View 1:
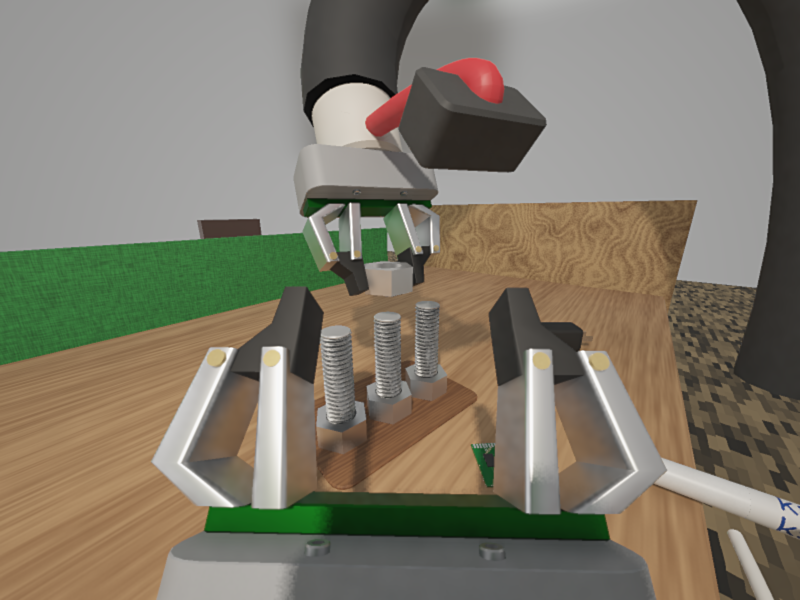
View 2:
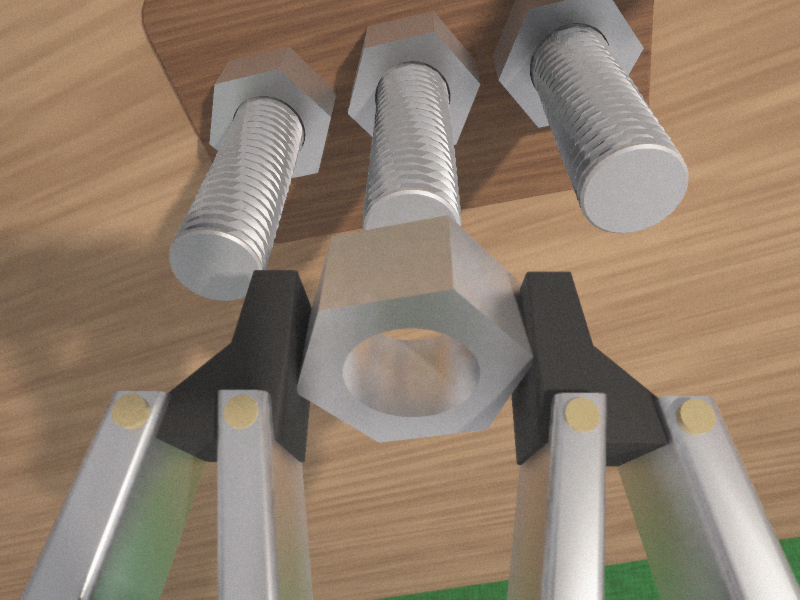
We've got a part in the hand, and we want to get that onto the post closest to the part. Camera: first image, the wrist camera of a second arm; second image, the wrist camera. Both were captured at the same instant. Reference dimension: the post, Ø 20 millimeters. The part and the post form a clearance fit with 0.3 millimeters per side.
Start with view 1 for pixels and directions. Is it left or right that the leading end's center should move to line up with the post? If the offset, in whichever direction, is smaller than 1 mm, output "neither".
neither
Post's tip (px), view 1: [387, 315]
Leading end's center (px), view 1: [387, 289]
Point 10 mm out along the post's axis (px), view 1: [387, 302]
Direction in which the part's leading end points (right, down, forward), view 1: [0.00, 0.96, 0.28]
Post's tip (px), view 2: [411, 233]
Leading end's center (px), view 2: [411, 299]
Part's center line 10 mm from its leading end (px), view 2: [411, 342]
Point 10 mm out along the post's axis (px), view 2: [411, 265]
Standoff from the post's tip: 1.92 cm
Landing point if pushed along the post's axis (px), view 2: [412, 232]
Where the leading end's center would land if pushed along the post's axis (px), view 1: [387, 315]
